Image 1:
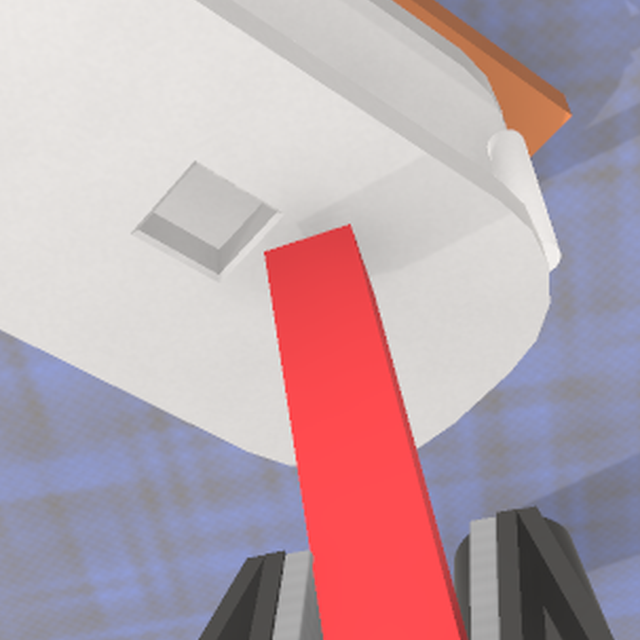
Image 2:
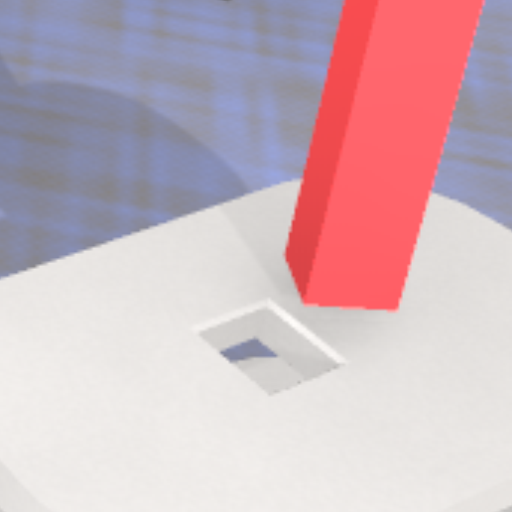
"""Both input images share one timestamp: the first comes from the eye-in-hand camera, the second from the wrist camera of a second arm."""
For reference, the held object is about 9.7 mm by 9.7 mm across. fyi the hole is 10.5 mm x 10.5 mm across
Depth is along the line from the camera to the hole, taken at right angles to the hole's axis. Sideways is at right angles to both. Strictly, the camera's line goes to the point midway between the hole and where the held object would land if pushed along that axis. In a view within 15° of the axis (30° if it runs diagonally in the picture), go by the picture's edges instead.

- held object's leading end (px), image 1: (320, 273)
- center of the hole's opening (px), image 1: (207, 223)
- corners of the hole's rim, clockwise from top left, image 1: (196, 166), (277, 215), (218, 277), (137, 232)
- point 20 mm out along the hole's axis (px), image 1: (204, 349)
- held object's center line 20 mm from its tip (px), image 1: (344, 386)
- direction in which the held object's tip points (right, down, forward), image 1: [-0.19, -0.48, 0.86]
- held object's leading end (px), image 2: (339, 282)
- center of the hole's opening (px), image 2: (269, 345)
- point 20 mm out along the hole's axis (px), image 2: (325, 194)
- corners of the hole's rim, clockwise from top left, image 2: (197, 329), (268, 302), (342, 361), (270, 390)
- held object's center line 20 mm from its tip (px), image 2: (380, 122)
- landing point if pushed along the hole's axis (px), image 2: (334, 296)
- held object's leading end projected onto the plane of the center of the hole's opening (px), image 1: (319, 261)
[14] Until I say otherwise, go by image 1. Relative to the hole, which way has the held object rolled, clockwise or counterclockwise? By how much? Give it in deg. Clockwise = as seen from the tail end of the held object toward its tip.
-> clockwise, 35°
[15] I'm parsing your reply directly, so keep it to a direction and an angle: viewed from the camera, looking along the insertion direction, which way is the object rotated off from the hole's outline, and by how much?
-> clockwise 35°
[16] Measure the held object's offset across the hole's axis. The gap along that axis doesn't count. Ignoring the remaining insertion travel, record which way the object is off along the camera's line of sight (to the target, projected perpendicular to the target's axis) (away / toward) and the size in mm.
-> Away, 6 mm
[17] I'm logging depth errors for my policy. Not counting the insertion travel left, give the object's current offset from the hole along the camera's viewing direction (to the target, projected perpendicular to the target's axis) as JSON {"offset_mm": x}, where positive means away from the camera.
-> {"offset_mm": 6}
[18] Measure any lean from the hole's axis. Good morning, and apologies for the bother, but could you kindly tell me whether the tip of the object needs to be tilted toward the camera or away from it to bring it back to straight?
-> Toward
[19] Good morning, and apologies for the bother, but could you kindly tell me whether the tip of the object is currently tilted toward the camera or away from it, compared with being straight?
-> Away
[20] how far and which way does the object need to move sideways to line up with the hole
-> 12 mm left
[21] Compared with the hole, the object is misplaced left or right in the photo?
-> Right
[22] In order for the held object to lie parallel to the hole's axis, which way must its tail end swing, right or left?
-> left
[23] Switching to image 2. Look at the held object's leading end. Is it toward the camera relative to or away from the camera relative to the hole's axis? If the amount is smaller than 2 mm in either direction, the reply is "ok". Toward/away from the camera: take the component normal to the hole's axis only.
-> away
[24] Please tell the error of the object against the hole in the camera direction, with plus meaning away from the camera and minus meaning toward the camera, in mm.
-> +12 mm
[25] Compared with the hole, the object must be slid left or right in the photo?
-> Left
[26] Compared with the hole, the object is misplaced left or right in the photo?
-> Right
